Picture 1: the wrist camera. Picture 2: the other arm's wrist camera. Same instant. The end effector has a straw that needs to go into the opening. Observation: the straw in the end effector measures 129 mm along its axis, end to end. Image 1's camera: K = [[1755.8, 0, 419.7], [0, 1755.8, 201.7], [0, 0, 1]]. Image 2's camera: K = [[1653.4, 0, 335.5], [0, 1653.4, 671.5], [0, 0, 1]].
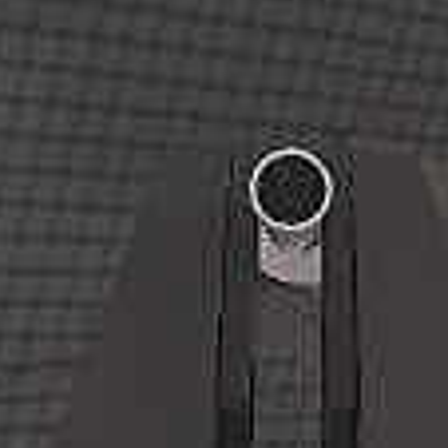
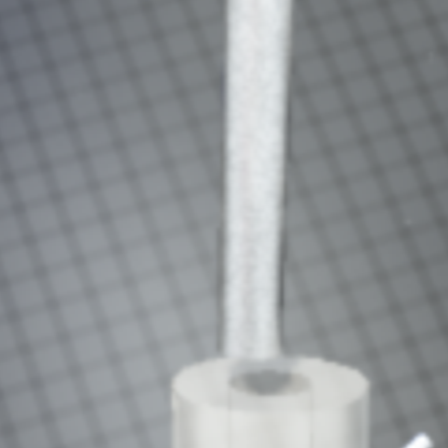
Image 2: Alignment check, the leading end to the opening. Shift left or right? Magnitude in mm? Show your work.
Leading end at [248, 350], opening at [270, 382]
Gap along the axis ≈ 2.5 mm
Pushed straight in, it lands at [248, 380]
Its miss has a component of 21.9 px left
Scale that way ≈ 12.32 px/mm
Offset = 21.9 / 12.32 = 1.8 mm
Answer: 1.8 mm right
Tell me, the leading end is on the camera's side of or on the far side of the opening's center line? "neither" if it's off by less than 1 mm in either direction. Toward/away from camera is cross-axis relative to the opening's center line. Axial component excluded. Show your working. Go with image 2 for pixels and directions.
Leading end at [248, 350], opening at [270, 382]
Gap along the axis ≈ 2.5 mm
Pushed straight in, it lands at [248, 380]
Its miss has a component of 2.0 px away from the camera
Scale that way ≈ 3.62 px/mm
Offset = 2.0 / 3.62 = 0.6 mm
Answer: neither
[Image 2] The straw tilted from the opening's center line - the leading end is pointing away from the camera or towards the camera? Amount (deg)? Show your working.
Leading end at [248, 350]
20 mm back along its center line: [256, 91]
If it were straight, that would be at [248, 90]
The difference has a component of 0.8 px towards the camera
At about 1.82 px/mm, that's 0.8 / 1.82 = 0.4 mm
Its tail end leans asin(0.4 / 20) = 1° that way, so its leading end points away from the camera
Answer: 1° away
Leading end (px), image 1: [290, 236]
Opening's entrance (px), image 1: [300, 226]
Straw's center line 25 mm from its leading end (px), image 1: [290, 231]
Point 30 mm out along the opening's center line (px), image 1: [293, 223]
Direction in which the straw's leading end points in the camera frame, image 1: [-0.07, 0.04, 1.00]
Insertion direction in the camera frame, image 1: [-0.04, 0.02, 1.00]
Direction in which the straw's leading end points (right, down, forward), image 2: [-0.05, 0.88, 0.47]
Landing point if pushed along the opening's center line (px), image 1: [290, 236]
